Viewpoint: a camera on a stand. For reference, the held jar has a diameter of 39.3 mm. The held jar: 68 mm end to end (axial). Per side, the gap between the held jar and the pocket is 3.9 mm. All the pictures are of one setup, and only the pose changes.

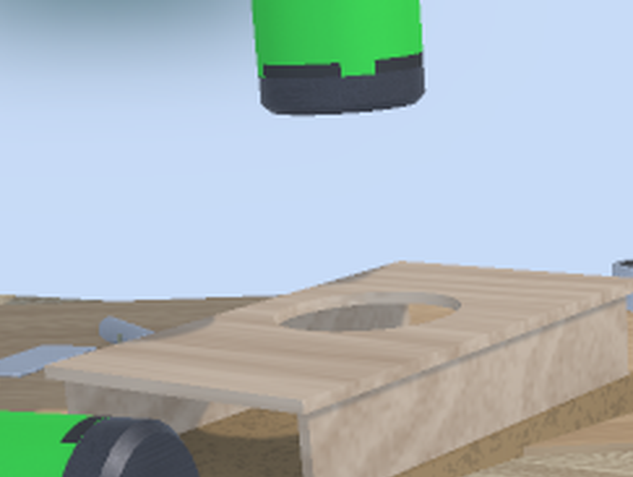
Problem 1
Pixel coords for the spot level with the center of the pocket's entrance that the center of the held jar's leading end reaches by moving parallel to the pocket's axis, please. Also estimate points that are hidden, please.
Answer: (360, 313)
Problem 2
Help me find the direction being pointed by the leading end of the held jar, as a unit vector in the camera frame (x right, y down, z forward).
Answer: [0.06, 0.93, 0.36]

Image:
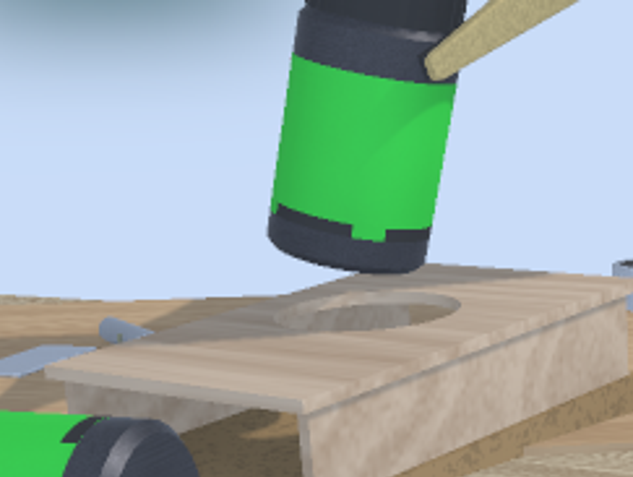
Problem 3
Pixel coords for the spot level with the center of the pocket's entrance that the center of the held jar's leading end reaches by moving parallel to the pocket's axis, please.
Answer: (350, 316)
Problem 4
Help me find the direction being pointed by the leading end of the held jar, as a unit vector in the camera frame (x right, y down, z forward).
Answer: [-0.18, 0.91, 0.38]

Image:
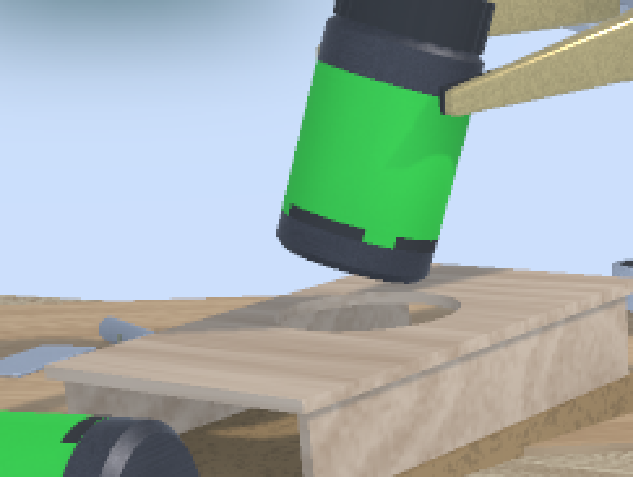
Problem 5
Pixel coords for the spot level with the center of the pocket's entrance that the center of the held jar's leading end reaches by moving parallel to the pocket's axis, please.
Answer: (354, 308)
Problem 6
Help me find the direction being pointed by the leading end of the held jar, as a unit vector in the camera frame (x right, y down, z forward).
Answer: [-0.26, 0.91, 0.33]

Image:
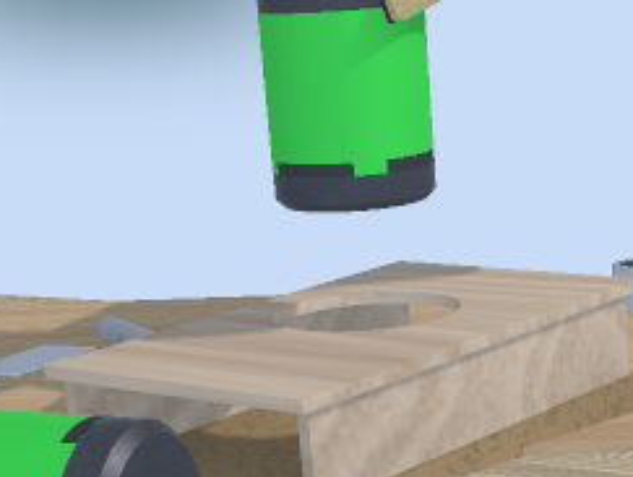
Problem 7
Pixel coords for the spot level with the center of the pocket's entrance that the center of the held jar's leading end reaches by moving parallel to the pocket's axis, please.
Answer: (365, 311)
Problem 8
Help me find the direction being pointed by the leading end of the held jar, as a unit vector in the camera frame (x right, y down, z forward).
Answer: [0.06, 0.93, 0.36]

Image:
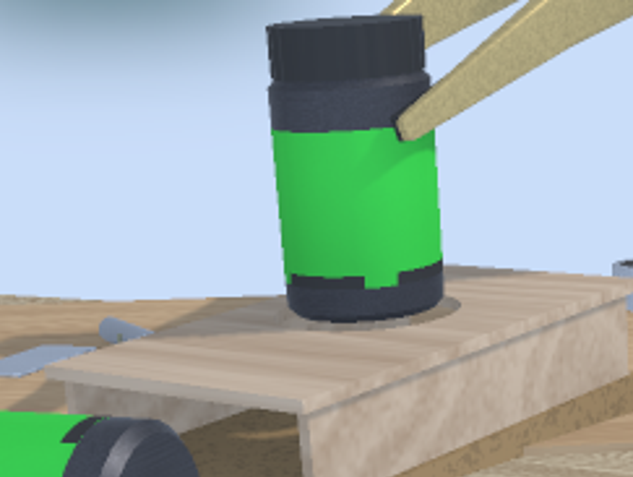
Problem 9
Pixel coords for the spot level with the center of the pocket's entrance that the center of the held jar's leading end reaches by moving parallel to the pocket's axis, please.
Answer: (367, 310)
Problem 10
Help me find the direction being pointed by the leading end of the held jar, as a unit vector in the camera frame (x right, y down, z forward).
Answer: [0.06, 0.93, 0.36]

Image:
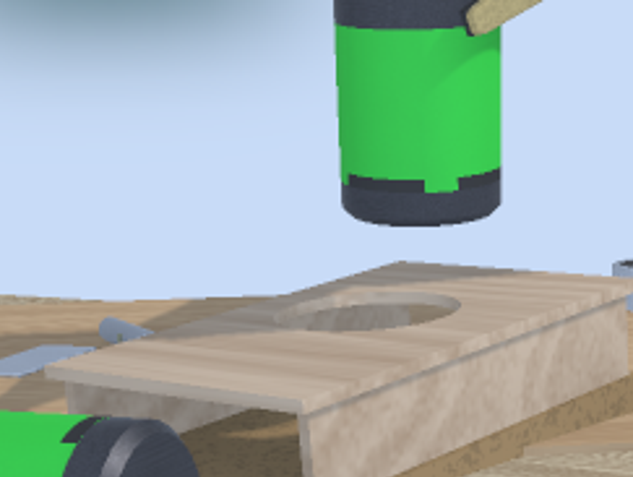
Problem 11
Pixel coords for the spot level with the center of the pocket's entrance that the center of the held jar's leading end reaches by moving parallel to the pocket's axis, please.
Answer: (428, 306)
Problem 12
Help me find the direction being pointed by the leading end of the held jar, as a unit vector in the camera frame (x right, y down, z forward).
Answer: [0.02, 0.91, 0.41]

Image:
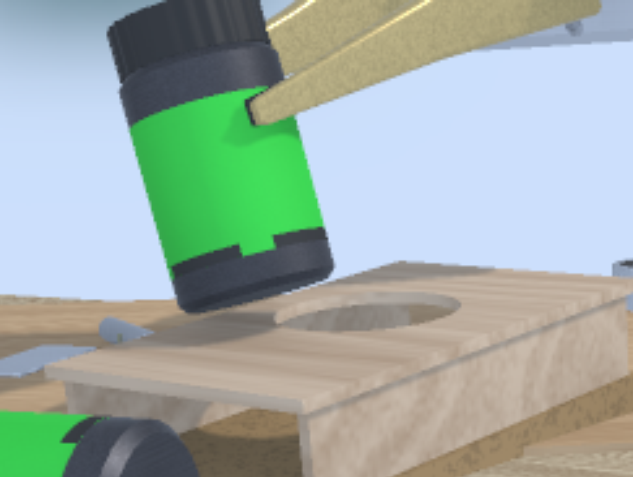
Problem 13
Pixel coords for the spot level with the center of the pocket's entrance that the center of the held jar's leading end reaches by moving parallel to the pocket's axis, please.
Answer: (262, 326)
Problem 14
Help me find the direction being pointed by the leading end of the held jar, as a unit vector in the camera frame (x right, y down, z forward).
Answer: [0.25, 0.96, 0.13]

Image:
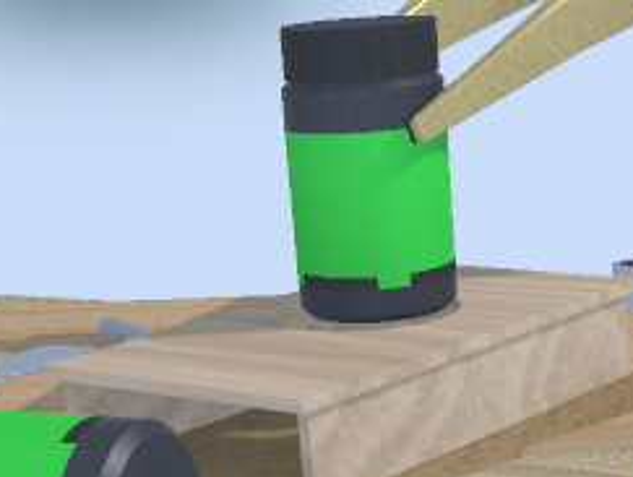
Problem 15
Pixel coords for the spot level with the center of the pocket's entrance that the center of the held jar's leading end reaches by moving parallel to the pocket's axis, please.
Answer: (379, 308)
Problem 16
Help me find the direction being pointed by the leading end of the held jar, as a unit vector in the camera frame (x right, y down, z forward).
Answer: [0.06, 0.93, 0.37]
